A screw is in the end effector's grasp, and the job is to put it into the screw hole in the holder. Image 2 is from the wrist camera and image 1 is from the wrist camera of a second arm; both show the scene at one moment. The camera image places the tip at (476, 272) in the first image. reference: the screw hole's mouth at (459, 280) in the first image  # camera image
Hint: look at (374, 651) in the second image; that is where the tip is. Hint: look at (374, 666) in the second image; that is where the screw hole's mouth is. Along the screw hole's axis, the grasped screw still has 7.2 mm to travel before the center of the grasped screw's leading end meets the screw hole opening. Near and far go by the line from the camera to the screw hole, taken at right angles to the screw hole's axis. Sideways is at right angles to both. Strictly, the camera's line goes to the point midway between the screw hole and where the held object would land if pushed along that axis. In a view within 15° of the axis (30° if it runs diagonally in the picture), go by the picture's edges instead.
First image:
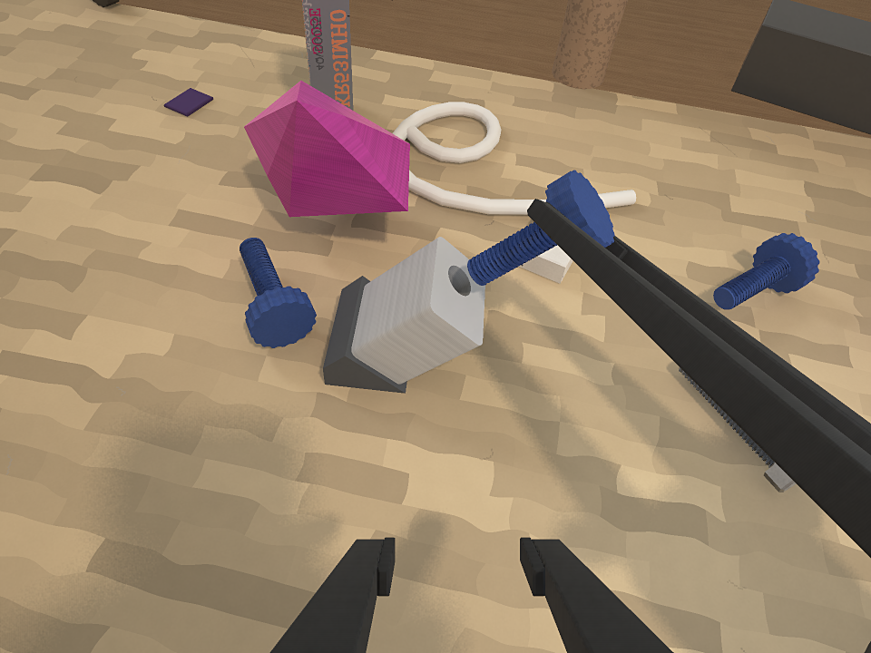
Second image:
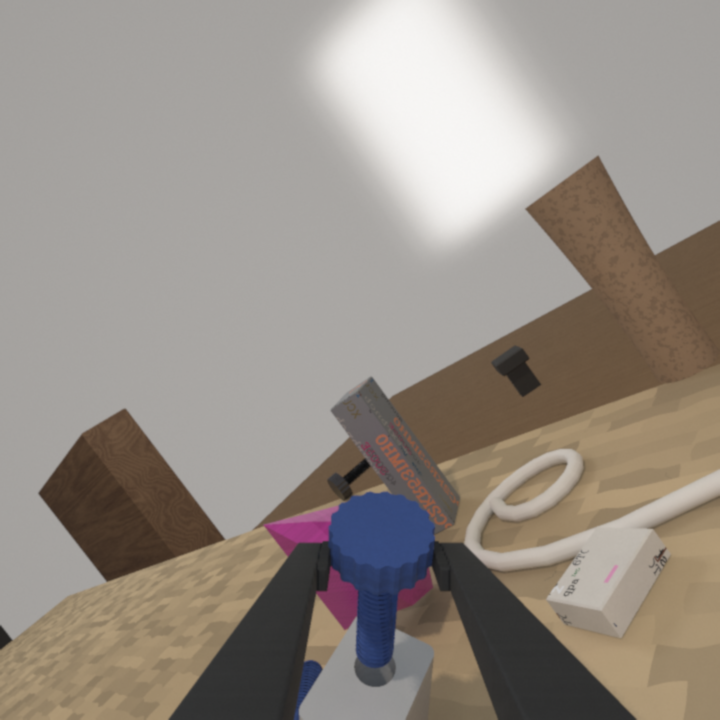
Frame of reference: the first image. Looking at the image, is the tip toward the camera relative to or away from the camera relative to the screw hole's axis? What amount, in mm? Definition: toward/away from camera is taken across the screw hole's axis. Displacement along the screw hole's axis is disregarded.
0 mm
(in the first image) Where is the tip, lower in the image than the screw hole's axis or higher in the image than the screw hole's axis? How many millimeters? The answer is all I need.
Lower, 1 mm
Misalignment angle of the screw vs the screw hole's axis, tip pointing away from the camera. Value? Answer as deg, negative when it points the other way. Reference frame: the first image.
-1
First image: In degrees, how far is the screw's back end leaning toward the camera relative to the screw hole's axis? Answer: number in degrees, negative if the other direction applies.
-1
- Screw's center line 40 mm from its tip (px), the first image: (583, 212)
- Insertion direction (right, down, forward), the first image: [-0.72, 0.39, 0.58]
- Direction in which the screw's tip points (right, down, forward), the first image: [-0.73, 0.39, 0.56]
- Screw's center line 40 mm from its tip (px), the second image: (381, 536)
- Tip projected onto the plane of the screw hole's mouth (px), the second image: (374, 668)
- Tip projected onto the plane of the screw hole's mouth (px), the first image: (459, 282)
